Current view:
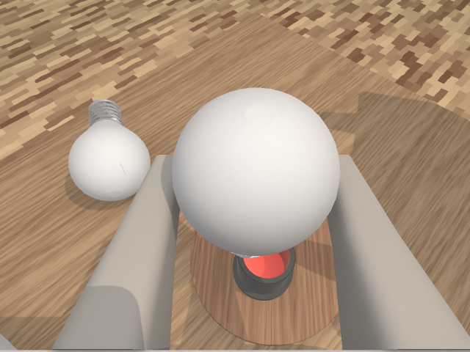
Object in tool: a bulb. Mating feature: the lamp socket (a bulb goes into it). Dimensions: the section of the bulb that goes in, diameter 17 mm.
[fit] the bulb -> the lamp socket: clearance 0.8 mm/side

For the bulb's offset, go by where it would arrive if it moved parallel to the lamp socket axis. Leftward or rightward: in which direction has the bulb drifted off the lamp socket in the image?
Leftward
